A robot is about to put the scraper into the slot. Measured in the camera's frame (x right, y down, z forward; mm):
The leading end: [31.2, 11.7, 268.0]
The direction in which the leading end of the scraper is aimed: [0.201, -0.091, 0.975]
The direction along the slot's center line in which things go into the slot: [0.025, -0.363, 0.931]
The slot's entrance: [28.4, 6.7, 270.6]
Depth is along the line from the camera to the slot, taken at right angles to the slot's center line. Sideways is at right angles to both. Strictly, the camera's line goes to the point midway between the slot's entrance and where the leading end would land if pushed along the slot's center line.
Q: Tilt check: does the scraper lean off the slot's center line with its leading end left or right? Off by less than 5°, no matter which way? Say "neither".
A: right
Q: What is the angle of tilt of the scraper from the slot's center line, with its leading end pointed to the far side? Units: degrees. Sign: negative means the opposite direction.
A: 18
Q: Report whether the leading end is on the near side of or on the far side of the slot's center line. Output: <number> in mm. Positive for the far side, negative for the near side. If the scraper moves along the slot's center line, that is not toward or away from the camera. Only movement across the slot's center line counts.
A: 4.3
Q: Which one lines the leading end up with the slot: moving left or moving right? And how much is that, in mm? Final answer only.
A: 2.0 mm left
